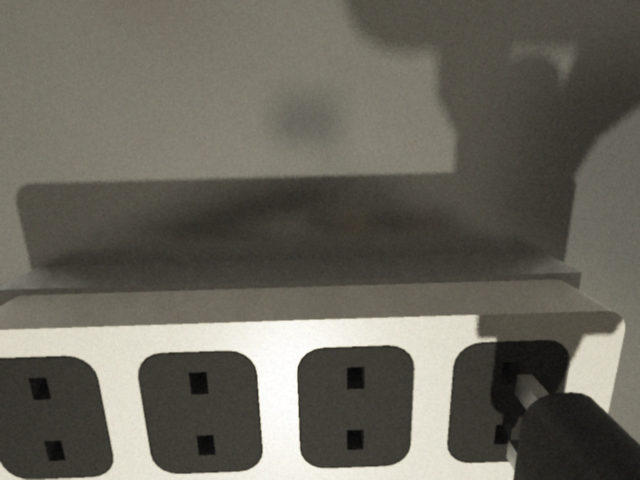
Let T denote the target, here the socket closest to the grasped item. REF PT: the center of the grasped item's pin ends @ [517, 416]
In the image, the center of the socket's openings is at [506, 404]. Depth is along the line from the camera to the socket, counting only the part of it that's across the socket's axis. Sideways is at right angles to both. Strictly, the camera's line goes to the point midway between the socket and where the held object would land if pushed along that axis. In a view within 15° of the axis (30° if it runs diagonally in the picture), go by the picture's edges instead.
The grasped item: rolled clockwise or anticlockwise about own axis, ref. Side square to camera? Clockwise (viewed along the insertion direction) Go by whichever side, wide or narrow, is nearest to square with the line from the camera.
clockwise
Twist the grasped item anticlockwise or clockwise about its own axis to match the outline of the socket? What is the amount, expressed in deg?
0°
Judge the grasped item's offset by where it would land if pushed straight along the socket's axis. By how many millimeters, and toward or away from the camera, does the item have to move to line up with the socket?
0.8 mm away from the camera.
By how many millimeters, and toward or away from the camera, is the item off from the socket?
0.8 mm toward the camera.
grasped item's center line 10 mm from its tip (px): [537, 443]
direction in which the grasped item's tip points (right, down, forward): [-0.02, -0.27, 0.96]
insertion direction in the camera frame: [-0.02, -0.26, 0.97]
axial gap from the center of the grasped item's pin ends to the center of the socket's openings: 6.1 mm
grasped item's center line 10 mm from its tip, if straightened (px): [537, 443]
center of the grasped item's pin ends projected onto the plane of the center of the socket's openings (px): [507, 401]
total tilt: 0°
